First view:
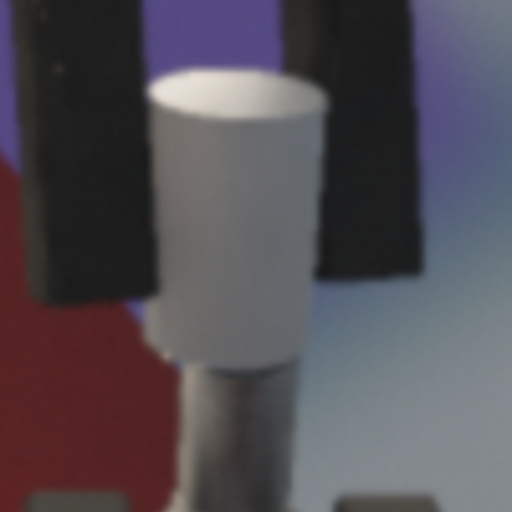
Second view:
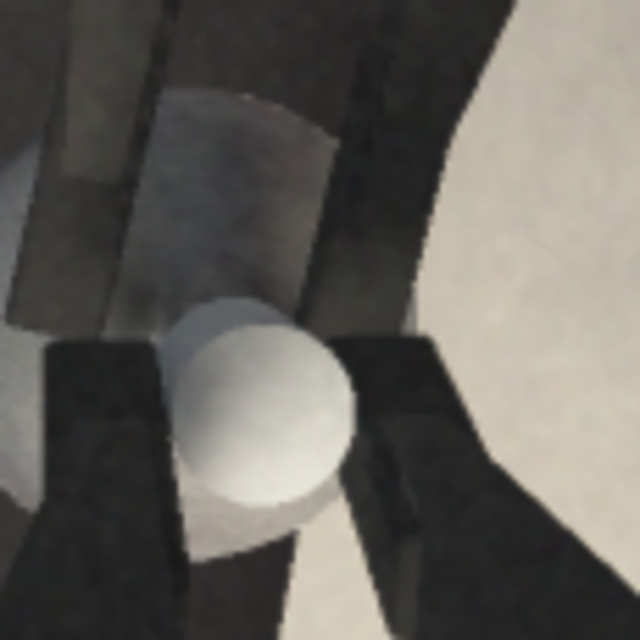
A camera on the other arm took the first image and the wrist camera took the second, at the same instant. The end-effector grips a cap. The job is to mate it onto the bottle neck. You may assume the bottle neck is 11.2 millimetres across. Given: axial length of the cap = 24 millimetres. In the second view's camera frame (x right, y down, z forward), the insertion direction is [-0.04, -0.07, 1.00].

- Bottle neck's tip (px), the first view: (242, 351)
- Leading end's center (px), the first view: (226, 337)
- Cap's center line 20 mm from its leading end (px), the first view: (236, 135)
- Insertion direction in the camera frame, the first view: [-0.01, 0.89, 0.45]
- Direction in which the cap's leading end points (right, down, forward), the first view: [-0.01, 0.89, 0.45]
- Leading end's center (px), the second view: (233, 376)
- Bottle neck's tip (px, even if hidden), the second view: (213, 373)
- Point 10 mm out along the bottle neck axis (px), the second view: (224, 388)
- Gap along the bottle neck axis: 1.6 mm
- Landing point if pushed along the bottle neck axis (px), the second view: (231, 373)
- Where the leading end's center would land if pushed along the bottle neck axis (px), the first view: (225, 353)
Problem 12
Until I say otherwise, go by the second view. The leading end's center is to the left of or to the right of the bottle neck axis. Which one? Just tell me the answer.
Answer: Right
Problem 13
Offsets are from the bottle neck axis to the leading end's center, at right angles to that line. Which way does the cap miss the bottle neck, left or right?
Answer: right
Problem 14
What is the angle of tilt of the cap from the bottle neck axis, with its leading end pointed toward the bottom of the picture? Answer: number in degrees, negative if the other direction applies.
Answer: 0
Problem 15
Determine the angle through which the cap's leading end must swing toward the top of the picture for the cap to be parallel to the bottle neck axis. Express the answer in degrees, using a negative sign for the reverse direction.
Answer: 0
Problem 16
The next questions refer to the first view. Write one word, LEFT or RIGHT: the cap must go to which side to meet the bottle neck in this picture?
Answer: RIGHT
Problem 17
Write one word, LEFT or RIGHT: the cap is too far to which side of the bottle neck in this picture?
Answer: LEFT
